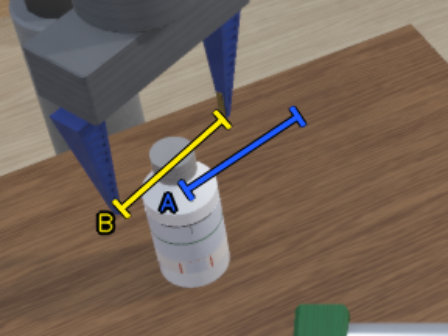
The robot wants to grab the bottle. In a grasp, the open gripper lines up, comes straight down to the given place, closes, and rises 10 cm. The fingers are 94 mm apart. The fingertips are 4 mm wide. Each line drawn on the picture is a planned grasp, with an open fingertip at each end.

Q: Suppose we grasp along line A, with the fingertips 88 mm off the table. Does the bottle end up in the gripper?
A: No
